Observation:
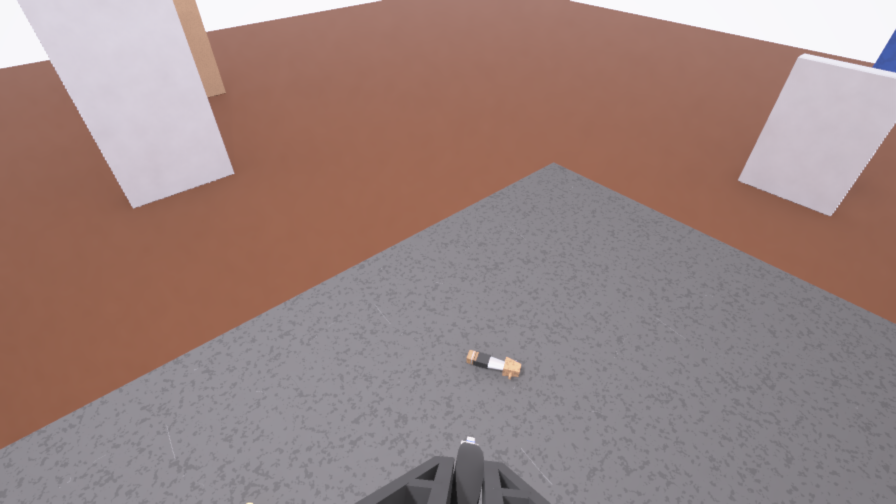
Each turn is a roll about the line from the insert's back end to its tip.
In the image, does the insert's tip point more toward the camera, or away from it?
away
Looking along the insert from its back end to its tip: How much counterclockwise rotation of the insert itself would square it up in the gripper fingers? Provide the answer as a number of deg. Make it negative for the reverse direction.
7
